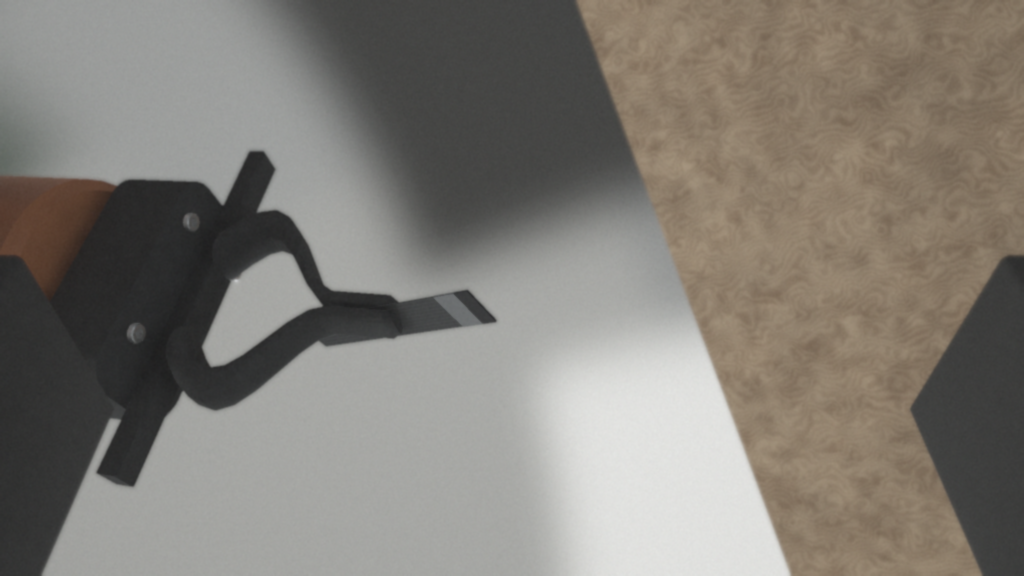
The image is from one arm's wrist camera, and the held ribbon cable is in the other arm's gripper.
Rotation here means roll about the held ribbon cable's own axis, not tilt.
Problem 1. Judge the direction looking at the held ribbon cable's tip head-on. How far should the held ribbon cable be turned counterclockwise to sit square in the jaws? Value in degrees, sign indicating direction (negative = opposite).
4
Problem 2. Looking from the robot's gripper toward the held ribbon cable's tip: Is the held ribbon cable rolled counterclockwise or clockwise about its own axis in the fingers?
counterclockwise
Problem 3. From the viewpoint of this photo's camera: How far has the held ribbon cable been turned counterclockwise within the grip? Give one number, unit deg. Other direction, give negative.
-4
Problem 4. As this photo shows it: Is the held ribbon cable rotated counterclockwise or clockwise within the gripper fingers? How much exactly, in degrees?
4° clockwise
